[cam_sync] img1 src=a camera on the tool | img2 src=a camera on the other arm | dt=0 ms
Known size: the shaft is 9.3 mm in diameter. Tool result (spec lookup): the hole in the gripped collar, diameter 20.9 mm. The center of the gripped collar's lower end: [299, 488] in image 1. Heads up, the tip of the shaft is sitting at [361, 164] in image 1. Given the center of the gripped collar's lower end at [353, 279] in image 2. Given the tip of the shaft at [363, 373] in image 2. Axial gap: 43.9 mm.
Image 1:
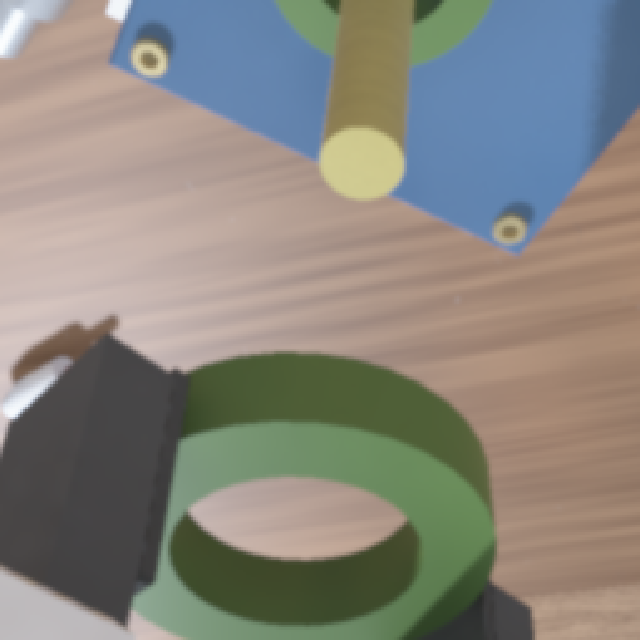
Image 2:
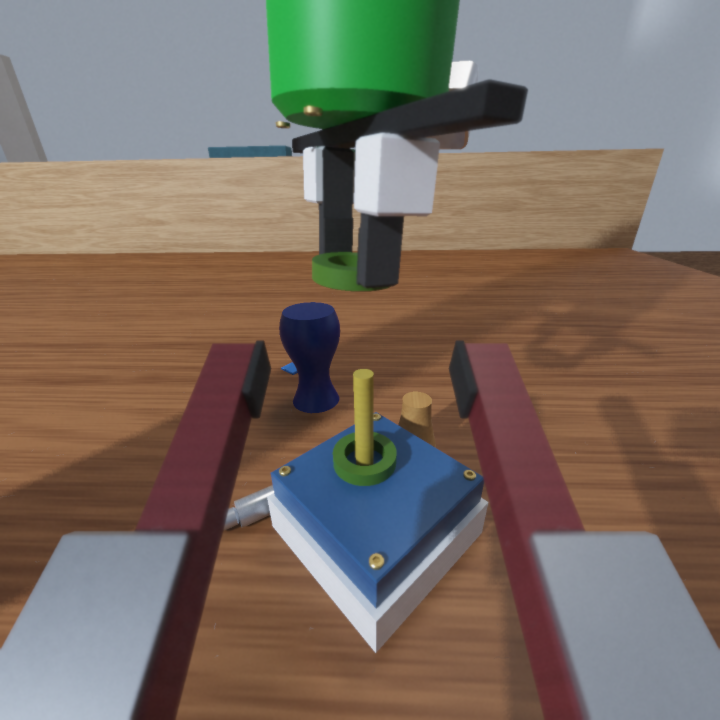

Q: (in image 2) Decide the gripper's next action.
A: Tilt the gripped collar's tail end 4° to the left, pivoting on its leading end. Then slide it straight on.
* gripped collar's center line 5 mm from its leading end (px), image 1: [297, 534]
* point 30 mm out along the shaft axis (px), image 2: [362, 311]
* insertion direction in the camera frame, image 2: [0.02, 0.89, 0.47]
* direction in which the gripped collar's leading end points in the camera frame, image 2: [-0.06, 0.89, 0.46]
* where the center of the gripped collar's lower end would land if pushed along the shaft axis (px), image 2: [356, 374]
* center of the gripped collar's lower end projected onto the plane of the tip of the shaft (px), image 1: [336, 177]
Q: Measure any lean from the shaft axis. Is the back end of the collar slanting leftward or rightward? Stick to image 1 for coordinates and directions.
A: It slants rightward.
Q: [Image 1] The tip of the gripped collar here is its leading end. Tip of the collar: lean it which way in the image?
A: Right
